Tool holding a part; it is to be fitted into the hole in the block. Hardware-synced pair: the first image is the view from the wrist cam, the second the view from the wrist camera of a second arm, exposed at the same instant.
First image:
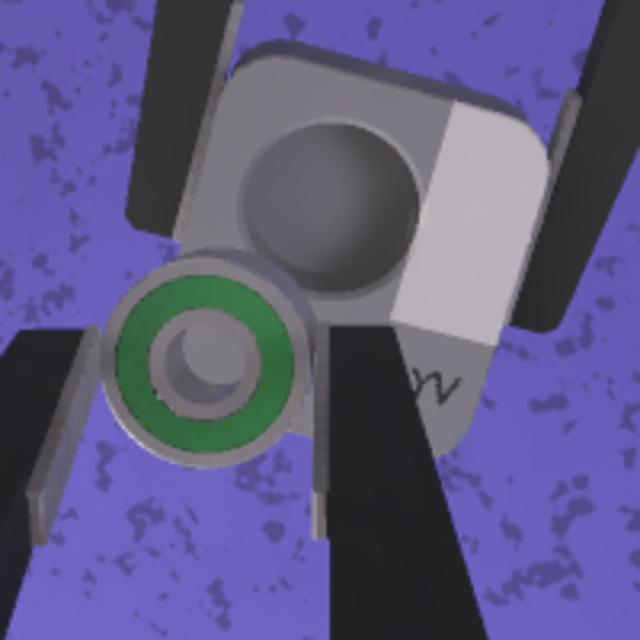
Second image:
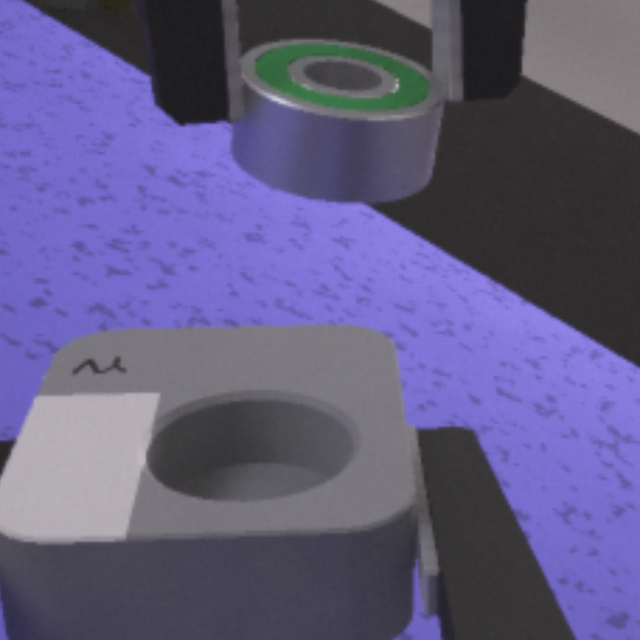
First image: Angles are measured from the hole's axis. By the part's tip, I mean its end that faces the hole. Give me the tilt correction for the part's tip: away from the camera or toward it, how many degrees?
Toward the camera, 8°

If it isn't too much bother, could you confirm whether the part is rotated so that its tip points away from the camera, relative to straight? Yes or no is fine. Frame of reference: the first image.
Yes

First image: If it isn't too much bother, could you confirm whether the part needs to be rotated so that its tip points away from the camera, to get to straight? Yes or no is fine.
No

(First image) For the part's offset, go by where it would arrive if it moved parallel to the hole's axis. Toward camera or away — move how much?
10.0 mm toward the camera.

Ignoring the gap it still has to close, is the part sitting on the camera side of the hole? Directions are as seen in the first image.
No

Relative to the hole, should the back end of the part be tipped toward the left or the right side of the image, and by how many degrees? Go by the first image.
Toward the right side, 7 degrees

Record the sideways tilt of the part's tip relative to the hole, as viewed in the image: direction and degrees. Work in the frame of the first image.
Right, 7°

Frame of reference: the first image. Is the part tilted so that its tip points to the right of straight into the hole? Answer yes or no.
yes

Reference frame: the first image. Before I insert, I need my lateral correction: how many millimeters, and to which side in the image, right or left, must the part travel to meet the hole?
11.8 mm, right

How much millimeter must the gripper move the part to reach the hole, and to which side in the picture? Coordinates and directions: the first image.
11.8 mm to the right

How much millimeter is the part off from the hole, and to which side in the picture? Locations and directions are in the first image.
11.8 mm to the left
